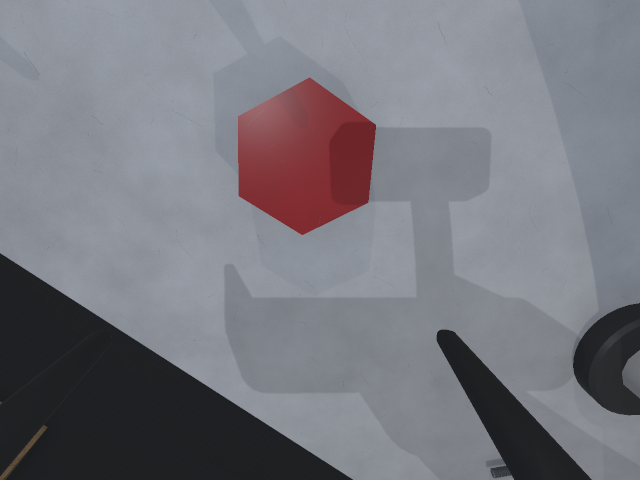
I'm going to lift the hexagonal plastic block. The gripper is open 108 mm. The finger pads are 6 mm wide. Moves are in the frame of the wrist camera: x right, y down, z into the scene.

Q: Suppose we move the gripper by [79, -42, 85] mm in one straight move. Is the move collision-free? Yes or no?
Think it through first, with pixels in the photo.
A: Path of the gripper's tip: [276, 336] to [434, 222]
Height above the table: 136 mm to 45 mm
Nothing is in the way.
Answer: Yes

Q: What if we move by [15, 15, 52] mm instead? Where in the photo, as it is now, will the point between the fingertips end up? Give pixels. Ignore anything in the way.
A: [321, 339]

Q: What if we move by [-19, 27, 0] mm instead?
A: [220, 418]
